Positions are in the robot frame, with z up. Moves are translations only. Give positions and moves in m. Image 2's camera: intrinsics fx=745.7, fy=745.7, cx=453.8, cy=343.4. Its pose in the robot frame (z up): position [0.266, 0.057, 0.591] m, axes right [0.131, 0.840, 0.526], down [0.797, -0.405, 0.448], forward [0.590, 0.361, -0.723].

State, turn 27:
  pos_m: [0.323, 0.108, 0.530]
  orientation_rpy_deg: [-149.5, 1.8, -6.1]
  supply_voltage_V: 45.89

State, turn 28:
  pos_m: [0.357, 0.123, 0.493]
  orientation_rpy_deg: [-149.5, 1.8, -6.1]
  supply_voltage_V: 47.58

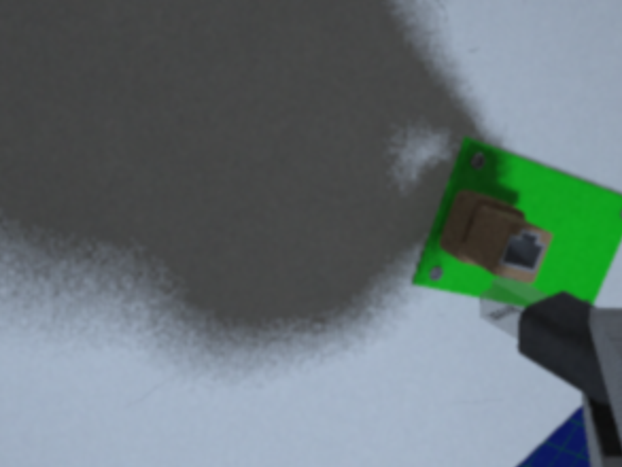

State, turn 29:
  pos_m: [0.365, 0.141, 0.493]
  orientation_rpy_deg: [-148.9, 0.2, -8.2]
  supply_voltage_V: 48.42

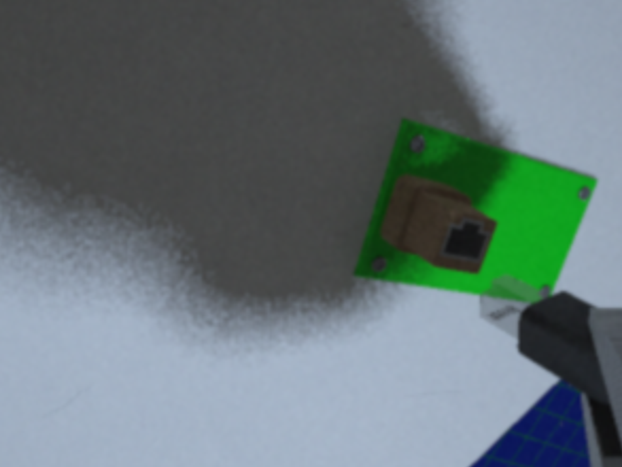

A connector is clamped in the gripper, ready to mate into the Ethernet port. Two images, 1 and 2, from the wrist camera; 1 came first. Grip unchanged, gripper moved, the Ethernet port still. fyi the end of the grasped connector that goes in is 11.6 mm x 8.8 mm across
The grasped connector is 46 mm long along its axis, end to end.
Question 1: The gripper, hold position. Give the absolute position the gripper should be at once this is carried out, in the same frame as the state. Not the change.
[0.365, 0.141, 0.493]
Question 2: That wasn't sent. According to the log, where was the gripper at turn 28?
[0.357, 0.123, 0.493]
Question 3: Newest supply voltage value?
48.42 V
